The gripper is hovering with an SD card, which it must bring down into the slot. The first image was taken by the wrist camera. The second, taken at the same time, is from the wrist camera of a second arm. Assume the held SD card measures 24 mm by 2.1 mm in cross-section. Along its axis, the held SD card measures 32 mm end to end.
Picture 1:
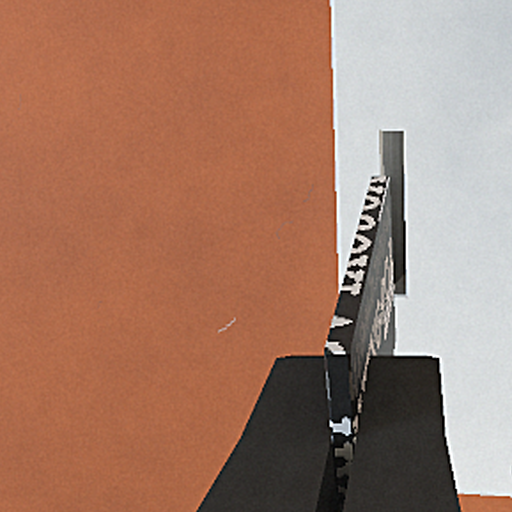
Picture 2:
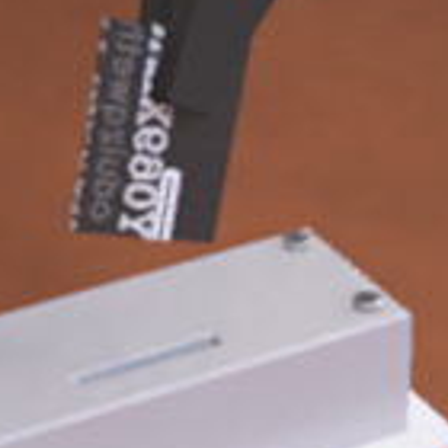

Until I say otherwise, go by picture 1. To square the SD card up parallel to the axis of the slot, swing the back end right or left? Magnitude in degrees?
8 degrees left

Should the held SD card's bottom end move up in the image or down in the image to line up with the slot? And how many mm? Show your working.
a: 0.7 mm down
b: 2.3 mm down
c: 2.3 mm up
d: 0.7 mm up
Leading end at (384, 261), slot at (393, 214)
Gap along the axis ≈ 19.8 mm
Pushed straight in, it lands at (418, 229)
Its miss has a component of 15.0 px down in the image
Scale that way ≈ 6.5 px/mm
Offset = 15.0 / 6.5 = 2.3 mm
Answer: c

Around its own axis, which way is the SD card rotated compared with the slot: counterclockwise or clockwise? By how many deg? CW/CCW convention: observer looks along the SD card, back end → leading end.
2 degrees clockwise

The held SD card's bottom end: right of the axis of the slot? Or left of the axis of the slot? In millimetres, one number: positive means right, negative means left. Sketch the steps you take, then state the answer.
Leading end at (384, 261), slot at (393, 214)
Gap along the axis ≈ 19.8 mm
Pushed straight in, it lands at (418, 229)
Its miss has a component of 24.4 px right
Scale that way ≈ 6.47 px/mm
Offset = 24.4 / 6.47 = 3.8 mm
Answer: 3.8

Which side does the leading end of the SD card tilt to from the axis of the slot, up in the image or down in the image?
Up

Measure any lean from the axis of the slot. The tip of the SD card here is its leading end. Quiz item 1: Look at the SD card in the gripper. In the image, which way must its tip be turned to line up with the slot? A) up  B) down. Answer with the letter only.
B
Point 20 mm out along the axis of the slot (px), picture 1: (354, 243)
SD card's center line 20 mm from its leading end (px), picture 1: (363, 369)
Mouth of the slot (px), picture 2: (148, 359)
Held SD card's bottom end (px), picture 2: (143, 236)
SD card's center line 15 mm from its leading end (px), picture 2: (159, 141)
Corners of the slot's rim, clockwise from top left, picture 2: (73, 375), (212, 333), (221, 342), (81, 385)
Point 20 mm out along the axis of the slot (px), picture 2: (139, 249)
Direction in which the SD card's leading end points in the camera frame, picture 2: [-0.20, 0.90, 0.38]
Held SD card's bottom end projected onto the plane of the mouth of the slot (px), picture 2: (151, 344)

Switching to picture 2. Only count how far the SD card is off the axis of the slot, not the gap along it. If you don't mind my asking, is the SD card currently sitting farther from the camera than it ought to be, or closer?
farther

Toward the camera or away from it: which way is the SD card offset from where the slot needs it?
Away
